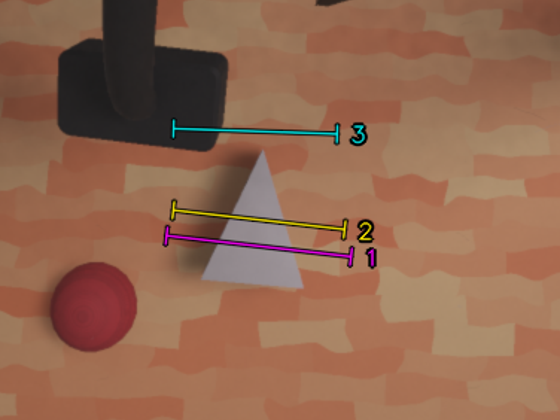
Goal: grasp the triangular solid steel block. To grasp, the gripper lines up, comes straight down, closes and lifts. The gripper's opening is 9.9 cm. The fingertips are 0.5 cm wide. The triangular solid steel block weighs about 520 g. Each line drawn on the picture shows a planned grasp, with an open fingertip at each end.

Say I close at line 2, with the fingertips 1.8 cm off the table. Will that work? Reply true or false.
true
